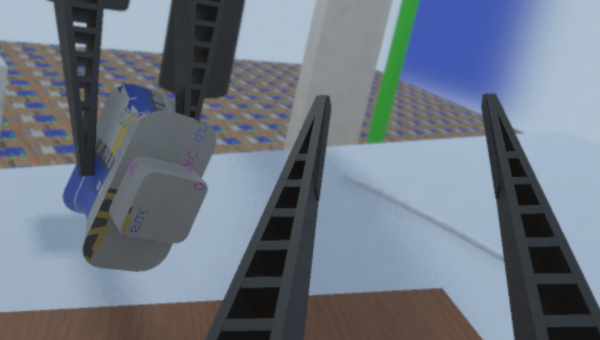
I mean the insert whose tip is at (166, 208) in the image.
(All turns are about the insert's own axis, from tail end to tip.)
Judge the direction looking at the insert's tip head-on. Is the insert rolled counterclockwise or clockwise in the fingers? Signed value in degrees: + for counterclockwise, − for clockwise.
-16
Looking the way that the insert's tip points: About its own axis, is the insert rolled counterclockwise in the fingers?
yes
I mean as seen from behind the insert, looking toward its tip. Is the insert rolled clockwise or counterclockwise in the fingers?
counterclockwise
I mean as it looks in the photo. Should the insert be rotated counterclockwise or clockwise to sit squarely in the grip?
counterclockwise
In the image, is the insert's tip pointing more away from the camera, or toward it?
toward
